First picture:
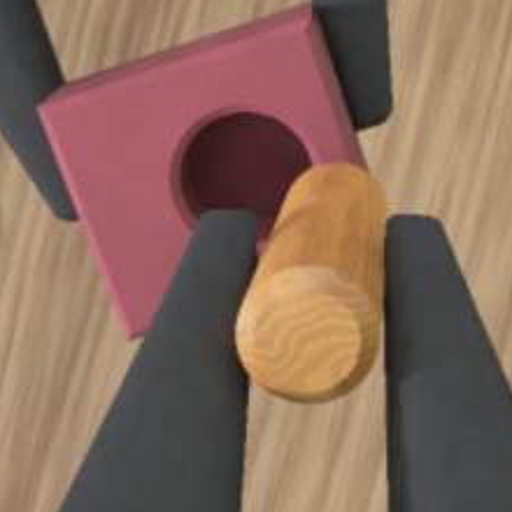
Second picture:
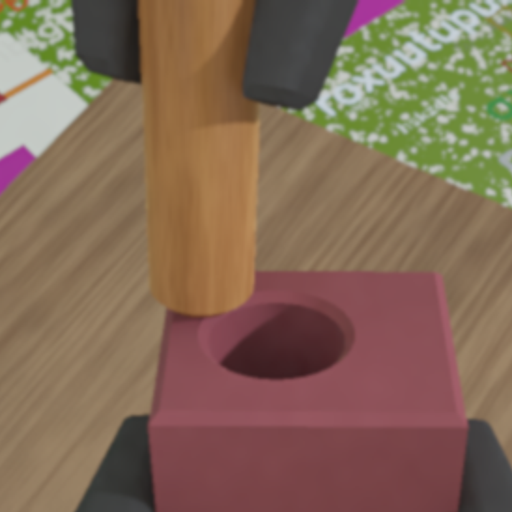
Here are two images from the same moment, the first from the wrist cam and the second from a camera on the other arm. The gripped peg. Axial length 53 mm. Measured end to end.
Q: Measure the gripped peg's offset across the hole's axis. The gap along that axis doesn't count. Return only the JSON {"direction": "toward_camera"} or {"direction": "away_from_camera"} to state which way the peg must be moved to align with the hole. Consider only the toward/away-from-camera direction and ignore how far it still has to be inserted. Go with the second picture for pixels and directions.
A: {"direction": "toward_camera"}
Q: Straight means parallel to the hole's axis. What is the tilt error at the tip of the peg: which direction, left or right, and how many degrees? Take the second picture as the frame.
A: Left, 3°
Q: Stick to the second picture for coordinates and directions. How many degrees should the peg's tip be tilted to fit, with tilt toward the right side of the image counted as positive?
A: 3°
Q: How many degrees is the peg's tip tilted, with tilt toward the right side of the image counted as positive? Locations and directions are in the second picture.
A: -3°
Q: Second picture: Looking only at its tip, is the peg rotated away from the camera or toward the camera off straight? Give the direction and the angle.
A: Away from the camera, 2°
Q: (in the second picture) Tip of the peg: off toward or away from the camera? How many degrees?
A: Away, 2°
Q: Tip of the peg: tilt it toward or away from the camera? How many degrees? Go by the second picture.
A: Toward, 2°
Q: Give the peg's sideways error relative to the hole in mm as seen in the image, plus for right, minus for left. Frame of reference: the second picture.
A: -9 mm
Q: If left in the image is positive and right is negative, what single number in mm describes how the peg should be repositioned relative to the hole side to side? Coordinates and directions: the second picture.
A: -9 mm
